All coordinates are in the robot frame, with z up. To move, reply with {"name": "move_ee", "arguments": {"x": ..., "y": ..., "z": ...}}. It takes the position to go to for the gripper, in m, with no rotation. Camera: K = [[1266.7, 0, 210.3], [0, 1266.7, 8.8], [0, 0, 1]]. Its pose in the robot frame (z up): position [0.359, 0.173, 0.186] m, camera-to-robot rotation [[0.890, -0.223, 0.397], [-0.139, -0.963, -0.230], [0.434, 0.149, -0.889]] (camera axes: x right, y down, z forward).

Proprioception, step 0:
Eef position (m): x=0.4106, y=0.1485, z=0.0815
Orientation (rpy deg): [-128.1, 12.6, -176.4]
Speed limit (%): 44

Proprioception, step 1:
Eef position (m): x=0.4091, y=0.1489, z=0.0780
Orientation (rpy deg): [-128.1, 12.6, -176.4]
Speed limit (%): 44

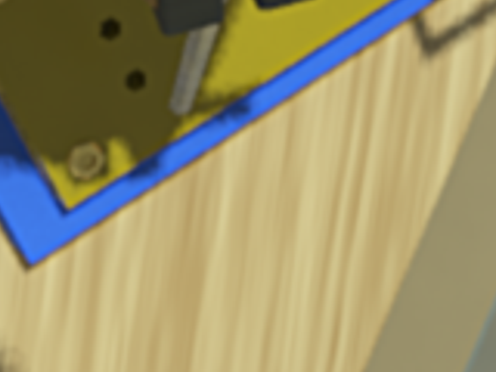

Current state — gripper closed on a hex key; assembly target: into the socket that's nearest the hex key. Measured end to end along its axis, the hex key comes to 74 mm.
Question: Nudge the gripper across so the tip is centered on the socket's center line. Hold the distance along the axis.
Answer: {"name": "move_ee", "arguments": {"x": 0.4091, "y": 0.1489, "z": 0.0780}}

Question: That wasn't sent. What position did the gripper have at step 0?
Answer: x=0.4106, y=0.1485, z=0.0815
